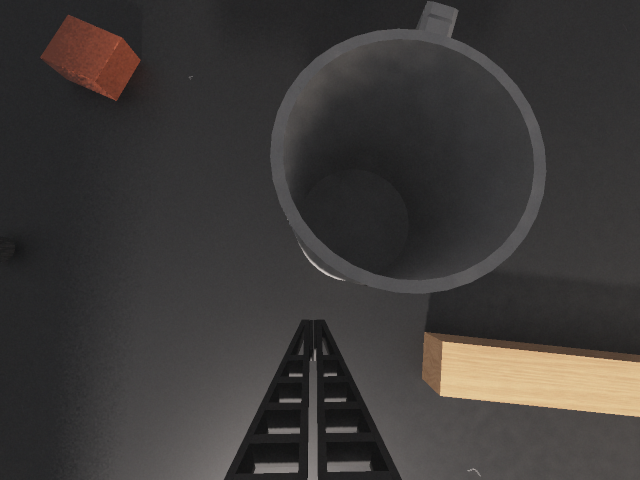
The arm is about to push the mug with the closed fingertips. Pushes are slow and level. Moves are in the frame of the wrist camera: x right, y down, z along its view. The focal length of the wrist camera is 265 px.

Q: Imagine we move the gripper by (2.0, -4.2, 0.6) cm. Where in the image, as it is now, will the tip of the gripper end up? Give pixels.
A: (356, 229)

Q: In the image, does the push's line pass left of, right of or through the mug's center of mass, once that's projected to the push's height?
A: Through it

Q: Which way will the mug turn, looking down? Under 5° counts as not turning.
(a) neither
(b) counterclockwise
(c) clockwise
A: a

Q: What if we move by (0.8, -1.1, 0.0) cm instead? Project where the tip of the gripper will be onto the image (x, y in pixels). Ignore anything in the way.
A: (332, 300)

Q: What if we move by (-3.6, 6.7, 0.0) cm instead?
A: (231, 479)

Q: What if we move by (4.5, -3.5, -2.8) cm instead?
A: (445, 247)

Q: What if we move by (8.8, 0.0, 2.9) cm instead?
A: (476, 308)

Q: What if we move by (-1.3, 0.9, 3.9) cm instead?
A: (291, 319)

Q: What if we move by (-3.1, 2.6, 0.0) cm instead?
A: (240, 386)

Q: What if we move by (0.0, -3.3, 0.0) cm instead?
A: (313, 249)

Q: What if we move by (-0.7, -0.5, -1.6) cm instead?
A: (294, 325)
